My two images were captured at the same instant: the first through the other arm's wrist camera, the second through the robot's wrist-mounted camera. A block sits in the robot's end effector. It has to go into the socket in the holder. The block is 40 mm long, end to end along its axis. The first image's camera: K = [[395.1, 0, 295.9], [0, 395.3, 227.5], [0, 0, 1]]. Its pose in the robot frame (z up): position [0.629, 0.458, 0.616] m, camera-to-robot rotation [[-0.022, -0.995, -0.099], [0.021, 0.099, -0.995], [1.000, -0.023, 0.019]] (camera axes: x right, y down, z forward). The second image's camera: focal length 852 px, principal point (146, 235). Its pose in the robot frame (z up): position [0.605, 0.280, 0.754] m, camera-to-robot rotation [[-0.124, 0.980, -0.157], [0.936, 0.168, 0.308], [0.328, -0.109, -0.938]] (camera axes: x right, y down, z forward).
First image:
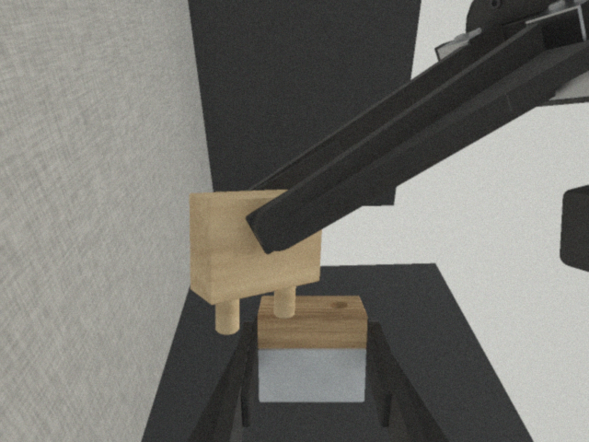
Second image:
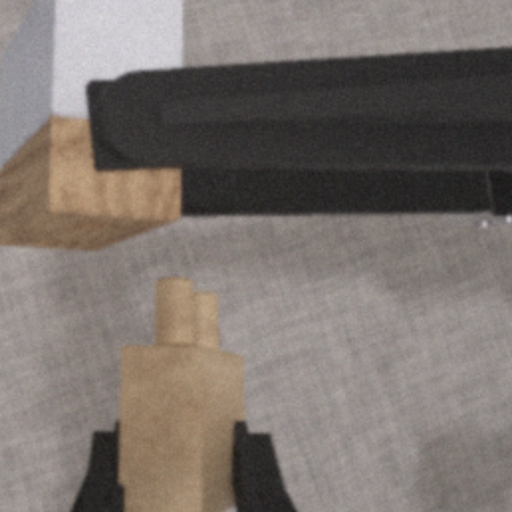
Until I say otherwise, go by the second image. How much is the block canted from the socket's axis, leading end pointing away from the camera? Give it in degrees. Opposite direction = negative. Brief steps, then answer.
If it were straight, the block would be seen about 85° from end-on
It's seen about 83° from end-on
Its back end leans 85 - 83 = 2° closer to the camera, so its leading end points farther from the camera
So: 2
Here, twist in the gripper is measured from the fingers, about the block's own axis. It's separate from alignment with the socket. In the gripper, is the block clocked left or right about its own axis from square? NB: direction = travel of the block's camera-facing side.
Left
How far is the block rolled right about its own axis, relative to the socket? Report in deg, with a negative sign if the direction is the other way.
-37
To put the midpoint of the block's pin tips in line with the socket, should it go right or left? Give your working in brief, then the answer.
Leading end at (188, 286), socket at (76, 234)
Gap along the axis ≈ 5.7 mm
Pushed straight in, it lands at (188, 256)
Its miss has a component of 111.8 px right
Scale that way ≈ 5.77 px/mm
Offset = 111.8 / 5.77 = 19.4 mm
So: Left
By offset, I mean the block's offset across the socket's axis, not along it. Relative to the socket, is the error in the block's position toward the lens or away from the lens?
Away from the lens
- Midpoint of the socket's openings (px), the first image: (311, 304)
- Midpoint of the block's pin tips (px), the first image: (257, 322)
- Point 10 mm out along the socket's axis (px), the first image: (311, 280)
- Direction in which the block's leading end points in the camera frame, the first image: [-0.04, 0.98, 0.20]
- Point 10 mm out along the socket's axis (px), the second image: (74, 297)
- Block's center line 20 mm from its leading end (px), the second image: (188, 394)
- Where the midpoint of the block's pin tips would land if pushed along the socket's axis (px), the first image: (257, 338)
